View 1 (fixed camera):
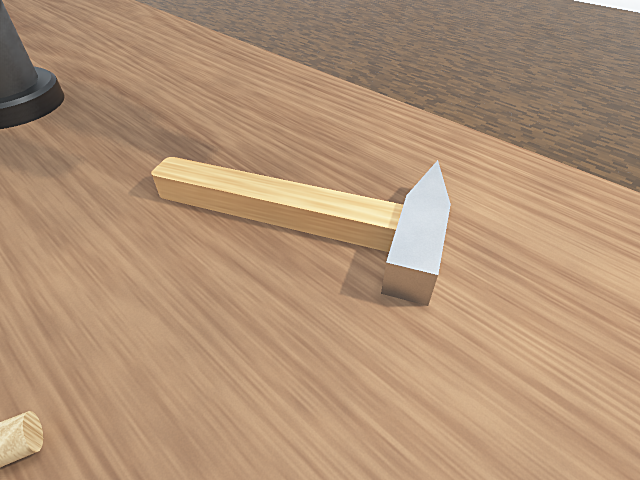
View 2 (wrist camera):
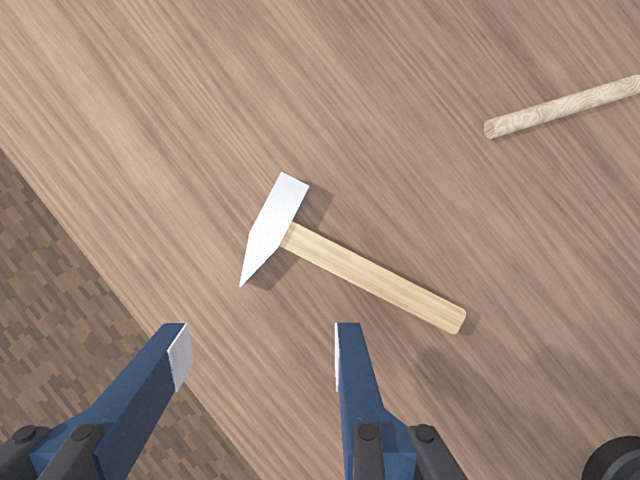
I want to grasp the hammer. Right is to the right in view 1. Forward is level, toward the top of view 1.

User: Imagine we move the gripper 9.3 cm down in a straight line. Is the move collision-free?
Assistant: Yes.
